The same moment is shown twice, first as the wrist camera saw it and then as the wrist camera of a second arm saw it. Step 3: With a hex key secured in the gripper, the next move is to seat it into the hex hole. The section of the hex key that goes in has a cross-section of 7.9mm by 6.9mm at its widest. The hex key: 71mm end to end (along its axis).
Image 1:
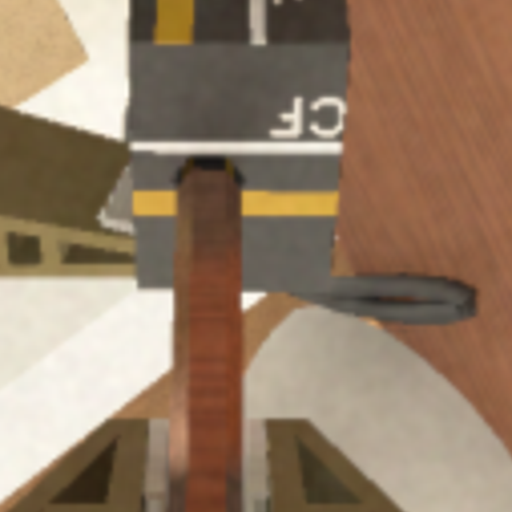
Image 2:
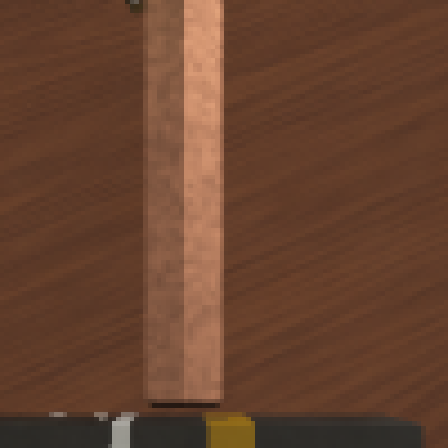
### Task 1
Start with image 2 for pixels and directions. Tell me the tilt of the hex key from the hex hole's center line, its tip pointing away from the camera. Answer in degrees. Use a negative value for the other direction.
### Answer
0
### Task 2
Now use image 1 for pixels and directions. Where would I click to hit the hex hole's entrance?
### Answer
(208, 180)
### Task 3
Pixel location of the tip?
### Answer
(208, 187)
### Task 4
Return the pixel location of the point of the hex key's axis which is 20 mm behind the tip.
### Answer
(207, 312)
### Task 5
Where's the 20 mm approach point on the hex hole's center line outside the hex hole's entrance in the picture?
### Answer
(207, 303)
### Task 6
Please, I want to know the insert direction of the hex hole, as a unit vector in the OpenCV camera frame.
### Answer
[-0.03, -0.68, 0.73]
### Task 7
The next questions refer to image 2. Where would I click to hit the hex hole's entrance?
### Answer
(183, 420)
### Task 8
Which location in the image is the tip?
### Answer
(183, 406)
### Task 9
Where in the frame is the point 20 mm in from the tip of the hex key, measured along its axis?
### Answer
(183, 188)
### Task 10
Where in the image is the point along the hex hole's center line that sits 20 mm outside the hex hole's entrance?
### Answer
(183, 202)
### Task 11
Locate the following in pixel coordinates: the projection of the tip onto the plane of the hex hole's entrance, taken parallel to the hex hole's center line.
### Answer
(183, 420)
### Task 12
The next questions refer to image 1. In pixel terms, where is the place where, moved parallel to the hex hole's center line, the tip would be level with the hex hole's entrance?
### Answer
(208, 180)
